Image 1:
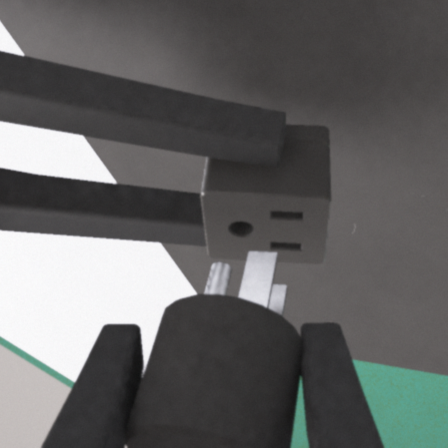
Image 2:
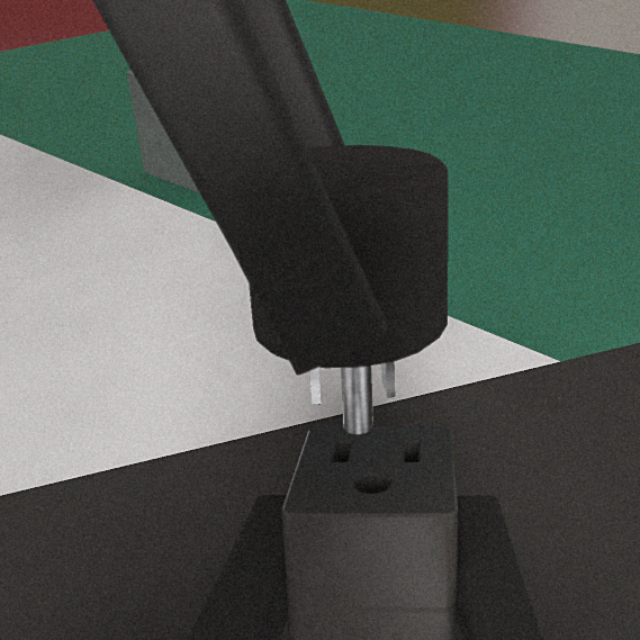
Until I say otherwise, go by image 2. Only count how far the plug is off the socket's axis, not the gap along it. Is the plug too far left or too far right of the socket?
left
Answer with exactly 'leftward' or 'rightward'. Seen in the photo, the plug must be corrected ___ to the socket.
rightward
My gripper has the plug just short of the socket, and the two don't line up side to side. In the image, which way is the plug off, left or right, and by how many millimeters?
Left, 3.2 mm
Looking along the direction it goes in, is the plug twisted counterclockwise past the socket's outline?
Yes.
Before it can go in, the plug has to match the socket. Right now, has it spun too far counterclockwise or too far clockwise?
counterclockwise
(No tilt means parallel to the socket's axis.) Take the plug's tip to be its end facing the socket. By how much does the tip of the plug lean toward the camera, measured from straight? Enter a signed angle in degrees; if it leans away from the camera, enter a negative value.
-6.9°
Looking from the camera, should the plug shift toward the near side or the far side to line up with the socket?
Far side
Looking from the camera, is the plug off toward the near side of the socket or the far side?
Near side
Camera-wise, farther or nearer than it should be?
Nearer
